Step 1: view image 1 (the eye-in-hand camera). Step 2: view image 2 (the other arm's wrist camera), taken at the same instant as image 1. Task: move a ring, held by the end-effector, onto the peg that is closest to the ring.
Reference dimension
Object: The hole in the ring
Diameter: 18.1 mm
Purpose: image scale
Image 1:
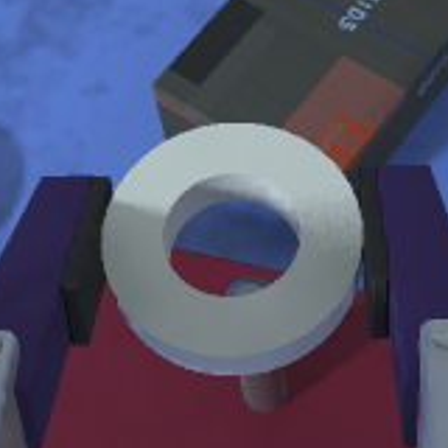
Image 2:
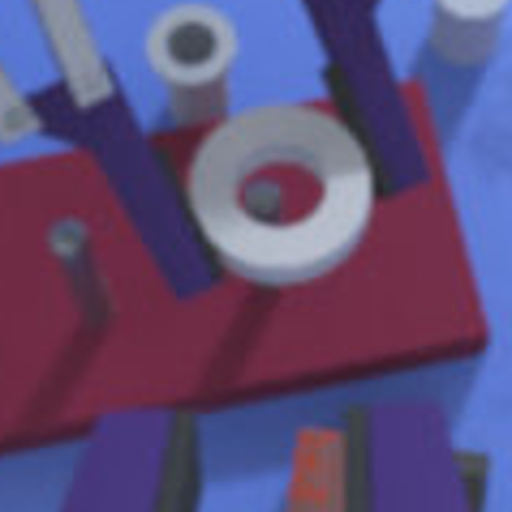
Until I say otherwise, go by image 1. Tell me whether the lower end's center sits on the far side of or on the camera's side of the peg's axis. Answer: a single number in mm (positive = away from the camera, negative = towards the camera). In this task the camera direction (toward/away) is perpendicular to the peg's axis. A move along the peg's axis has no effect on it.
5.0
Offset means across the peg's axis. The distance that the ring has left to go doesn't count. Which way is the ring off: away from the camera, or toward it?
away
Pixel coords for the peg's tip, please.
[249, 297]
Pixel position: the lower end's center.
[235, 258]
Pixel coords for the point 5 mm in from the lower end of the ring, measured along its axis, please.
[232, 241]
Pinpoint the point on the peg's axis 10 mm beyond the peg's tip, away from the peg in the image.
[244, 265]
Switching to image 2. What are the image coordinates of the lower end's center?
[281, 202]
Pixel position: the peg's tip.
[262, 193]
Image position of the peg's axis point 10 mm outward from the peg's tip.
[260, 168]
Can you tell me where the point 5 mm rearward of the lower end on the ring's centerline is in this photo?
[280, 190]
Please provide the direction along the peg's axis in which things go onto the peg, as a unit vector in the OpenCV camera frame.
[0.02, 0.24, 0.97]
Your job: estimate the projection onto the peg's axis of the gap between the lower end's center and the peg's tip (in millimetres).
2.5 mm
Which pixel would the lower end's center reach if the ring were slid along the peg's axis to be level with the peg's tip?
[281, 208]
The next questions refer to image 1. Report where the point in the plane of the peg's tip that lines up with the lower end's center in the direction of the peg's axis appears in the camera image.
[236, 266]
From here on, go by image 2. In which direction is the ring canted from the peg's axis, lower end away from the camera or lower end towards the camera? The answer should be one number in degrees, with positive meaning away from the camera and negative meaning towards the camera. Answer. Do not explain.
0
